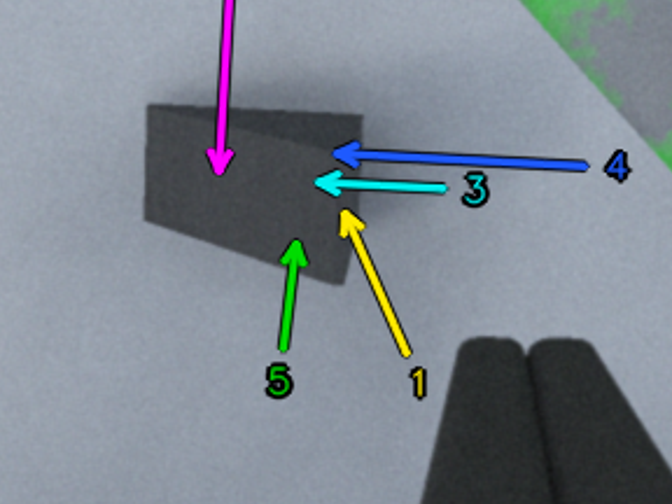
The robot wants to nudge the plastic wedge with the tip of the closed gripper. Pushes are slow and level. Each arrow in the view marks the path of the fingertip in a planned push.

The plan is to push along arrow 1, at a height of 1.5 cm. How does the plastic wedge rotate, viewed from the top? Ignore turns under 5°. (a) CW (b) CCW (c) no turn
b
